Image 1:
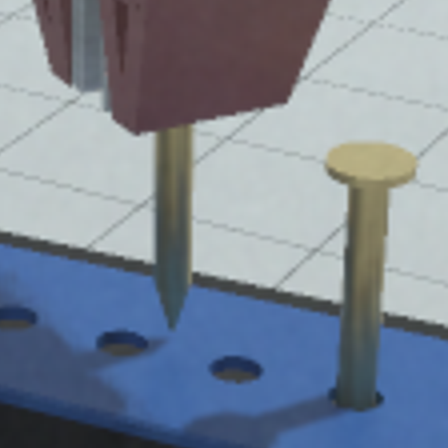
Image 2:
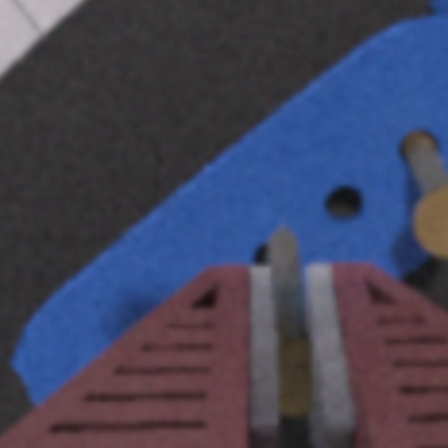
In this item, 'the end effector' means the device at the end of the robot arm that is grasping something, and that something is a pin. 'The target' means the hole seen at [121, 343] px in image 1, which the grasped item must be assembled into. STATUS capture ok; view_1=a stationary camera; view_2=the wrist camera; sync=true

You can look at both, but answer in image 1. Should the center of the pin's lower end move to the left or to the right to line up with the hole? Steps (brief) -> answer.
Leading end at (172, 329), hole at (121, 343)
Gap along the axis ≈ 0.9 mm
Pushed straight in, it lands at (171, 338)
Its miss has a component of 50.2 px to the right
Scale that way ≈ 10.43 px/mm
Offset = 50.2 / 10.43 = 4.8 mm
Answer: left
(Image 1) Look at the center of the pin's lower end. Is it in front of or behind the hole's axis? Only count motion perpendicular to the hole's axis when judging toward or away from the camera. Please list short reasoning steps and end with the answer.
Image 1: leading end at (172, 329), hole at (121, 343)
Image 2: leading end at (281, 226), hole at (272, 259)
Let g be the gap along the axis, d the offset away from image 1's camera, and s the offset to the right in image 1
s ≈ 4.8 mm
In image 1 it looks 1.4 mm out along the axis: 0.87 g + 0.49 d - 0.01 s = 1.4
In image 2 it looks 1.4 mm across the axis (right is positive): -0.85 d + 0.52 s = 1.4
Solving: g = 0.9 mm, d = 1.3 mm
Answer: behind
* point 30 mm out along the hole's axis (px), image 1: (127, 58)
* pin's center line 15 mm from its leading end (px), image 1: (173, 191)
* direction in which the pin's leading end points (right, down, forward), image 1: [0.06, 0.90, 0.43]
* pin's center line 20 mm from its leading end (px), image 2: (287, 299)
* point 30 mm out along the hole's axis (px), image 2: (279, 378)
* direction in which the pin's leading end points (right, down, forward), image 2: [-0.04, -0.55, 0.83]
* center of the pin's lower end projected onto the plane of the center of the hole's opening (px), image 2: (281, 223)
